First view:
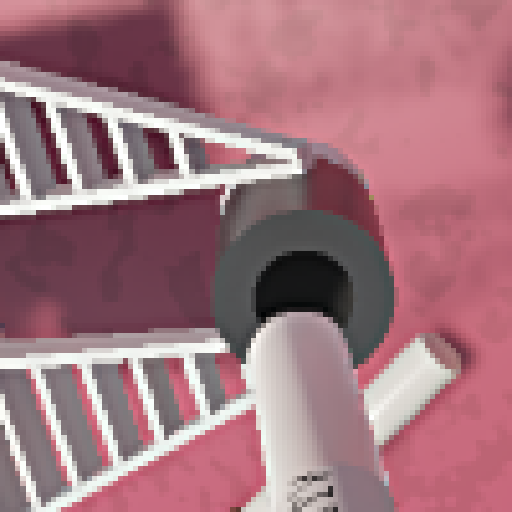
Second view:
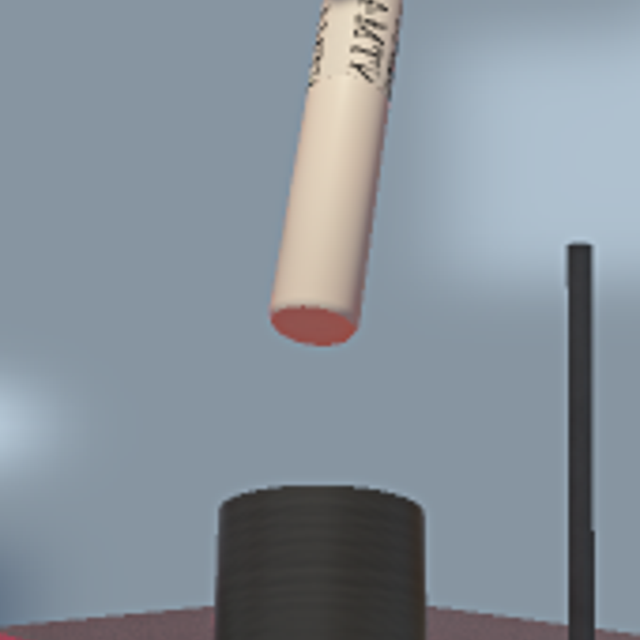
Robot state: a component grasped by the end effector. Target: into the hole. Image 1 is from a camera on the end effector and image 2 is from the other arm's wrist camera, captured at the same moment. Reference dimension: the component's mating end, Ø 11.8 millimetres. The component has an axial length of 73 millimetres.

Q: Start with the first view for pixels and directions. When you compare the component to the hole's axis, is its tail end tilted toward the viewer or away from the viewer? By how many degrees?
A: 6° away
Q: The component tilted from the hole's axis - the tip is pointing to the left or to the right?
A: left
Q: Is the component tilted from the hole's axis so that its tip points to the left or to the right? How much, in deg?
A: 4° left
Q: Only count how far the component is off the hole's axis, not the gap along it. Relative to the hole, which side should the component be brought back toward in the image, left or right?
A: Right
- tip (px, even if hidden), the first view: (297, 353)
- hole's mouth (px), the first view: (304, 298)
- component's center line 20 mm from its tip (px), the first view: (317, 436)
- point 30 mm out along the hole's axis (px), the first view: (309, 379)
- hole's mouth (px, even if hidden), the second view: (321, 514)
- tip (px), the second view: (312, 326)
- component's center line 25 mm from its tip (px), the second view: (337, 167)
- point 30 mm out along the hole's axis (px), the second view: (324, 290)
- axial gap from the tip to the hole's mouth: 24 mm
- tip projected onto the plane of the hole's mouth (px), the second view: (309, 511)
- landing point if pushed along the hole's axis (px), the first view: (294, 290)
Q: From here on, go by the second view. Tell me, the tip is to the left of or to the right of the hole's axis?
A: left
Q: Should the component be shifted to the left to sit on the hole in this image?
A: No
